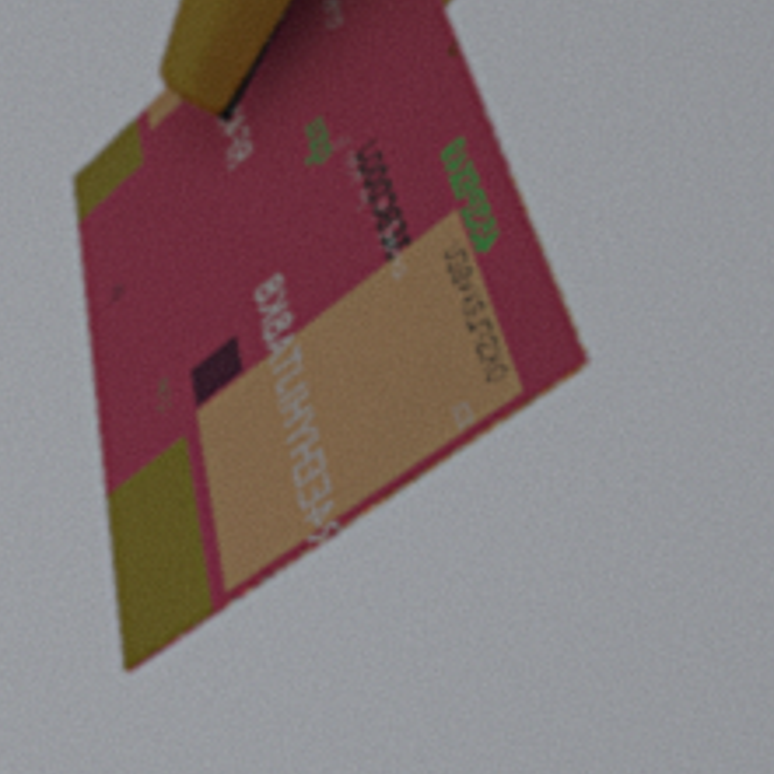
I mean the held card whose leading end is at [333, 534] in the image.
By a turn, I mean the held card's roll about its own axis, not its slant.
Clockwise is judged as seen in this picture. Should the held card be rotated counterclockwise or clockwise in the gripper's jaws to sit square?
Counterclockwise
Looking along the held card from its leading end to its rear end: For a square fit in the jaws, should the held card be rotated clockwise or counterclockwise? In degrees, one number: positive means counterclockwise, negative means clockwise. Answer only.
+13
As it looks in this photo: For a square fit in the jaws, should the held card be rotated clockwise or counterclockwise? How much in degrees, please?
Counterclockwise, 13°
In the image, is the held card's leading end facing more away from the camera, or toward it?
Toward
